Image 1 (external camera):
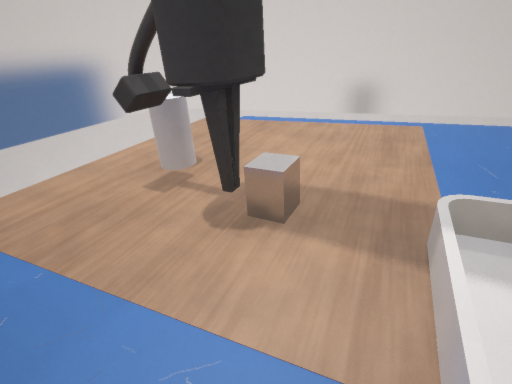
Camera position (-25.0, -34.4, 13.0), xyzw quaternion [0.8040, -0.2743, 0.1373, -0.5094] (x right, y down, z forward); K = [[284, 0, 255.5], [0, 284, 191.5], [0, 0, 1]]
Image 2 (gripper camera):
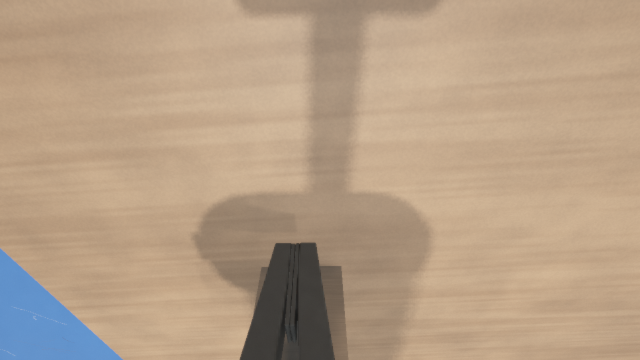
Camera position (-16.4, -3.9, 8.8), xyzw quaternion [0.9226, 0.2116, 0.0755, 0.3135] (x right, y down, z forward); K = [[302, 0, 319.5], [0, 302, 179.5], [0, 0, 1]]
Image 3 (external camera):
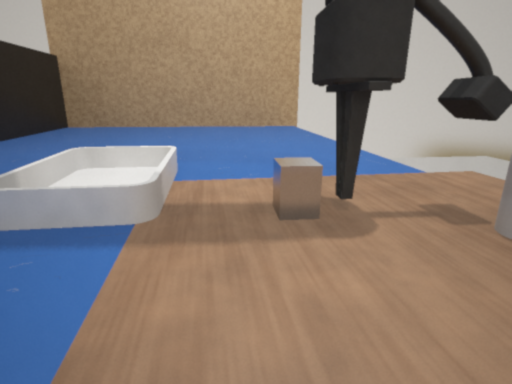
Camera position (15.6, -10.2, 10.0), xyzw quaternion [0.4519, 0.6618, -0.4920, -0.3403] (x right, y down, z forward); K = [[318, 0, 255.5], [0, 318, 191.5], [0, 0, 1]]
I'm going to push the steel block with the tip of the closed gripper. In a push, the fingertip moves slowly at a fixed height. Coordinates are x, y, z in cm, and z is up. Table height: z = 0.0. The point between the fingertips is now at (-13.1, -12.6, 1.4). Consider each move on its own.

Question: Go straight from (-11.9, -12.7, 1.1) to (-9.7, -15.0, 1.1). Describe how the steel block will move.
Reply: It slides, and turns clockwise by about 25° (seen from above).

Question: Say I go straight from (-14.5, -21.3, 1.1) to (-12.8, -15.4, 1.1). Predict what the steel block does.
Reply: It slides, and turns clockwise by about 30° (seen from above).

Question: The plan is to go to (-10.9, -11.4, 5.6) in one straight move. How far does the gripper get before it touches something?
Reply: All the way

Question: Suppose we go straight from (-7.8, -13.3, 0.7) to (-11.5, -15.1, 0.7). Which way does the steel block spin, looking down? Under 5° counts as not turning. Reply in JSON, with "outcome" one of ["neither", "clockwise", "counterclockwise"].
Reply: {"outcome": "counterclockwise"}

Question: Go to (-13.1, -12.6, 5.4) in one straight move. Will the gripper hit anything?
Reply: No.

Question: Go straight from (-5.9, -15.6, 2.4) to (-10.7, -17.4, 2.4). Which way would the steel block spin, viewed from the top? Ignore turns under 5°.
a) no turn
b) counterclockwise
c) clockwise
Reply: c
